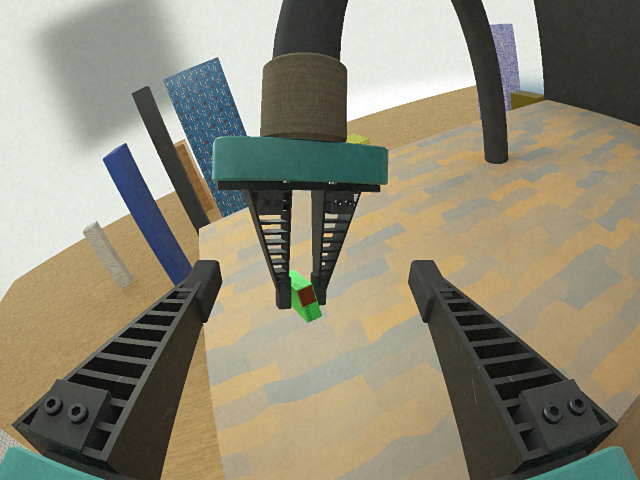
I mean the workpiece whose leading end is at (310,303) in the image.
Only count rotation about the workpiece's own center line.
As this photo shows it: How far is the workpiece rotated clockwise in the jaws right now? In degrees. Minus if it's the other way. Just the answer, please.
-19

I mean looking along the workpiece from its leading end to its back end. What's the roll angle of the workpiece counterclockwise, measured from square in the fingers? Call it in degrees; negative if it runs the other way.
19

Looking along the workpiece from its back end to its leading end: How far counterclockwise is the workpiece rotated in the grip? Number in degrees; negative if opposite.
-19

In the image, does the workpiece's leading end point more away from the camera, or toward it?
toward

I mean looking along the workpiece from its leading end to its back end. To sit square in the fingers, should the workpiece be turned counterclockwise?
no
